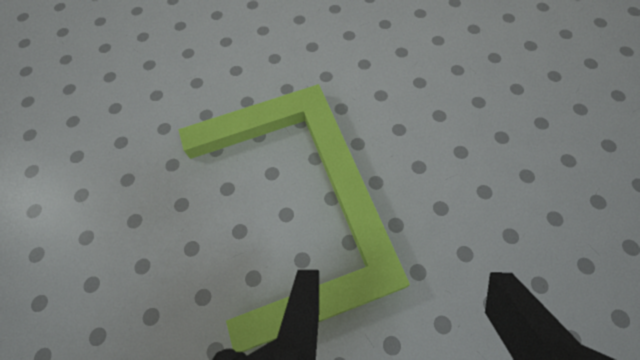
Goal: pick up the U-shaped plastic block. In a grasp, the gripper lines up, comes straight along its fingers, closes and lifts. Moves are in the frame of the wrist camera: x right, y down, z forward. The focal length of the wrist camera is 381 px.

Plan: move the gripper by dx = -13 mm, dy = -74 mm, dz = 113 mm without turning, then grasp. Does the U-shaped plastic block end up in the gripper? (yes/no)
no

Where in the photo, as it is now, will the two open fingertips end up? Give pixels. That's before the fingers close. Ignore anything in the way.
(300, 129) and (391, 129)

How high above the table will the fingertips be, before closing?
33 mm

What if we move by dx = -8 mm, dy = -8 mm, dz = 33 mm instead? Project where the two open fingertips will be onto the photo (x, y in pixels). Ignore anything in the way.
(302, 252) and (436, 253)
